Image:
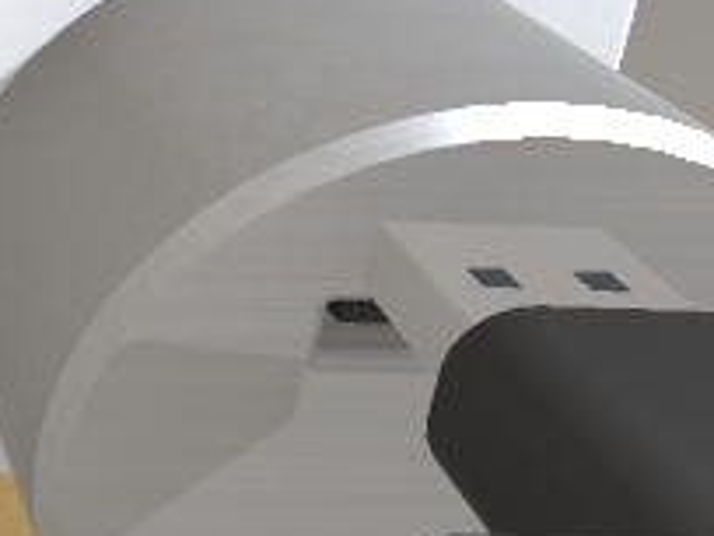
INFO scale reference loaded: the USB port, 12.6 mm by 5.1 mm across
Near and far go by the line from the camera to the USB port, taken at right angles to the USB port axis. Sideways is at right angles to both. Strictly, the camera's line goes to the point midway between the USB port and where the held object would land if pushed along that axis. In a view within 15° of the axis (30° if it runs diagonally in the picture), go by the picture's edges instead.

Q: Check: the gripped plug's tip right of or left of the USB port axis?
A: Right
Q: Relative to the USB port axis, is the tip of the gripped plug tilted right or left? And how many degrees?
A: 1 degree right
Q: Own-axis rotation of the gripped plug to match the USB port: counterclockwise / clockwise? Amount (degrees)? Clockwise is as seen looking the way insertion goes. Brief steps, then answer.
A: Across its tip, its midline runs from x=469, y=291 to x=488, y=222
Matched to the USB port, that would run from x=470, y=291 to x=487, y=222
So it's rolled about 1° clockwise
Final answer: 1 degree counterclockwise
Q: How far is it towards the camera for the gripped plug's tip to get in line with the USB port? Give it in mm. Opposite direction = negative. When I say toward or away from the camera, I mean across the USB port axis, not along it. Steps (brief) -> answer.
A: Tip at x=478, y=257, USB port at x=424, y=334
Gap along the axis ≈ 4.1 mm
Pushed straight in, it lands at x=439, y=219
Its miss has a component of 87.2 px towards the camera
Scale that way ≈ 14.02 px/mm
Offset = 87.2 / 14.02 = 6.2 mm
Final answer: -6.2
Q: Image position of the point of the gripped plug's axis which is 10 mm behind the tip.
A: x=586, y=367
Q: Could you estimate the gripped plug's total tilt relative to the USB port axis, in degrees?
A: 2
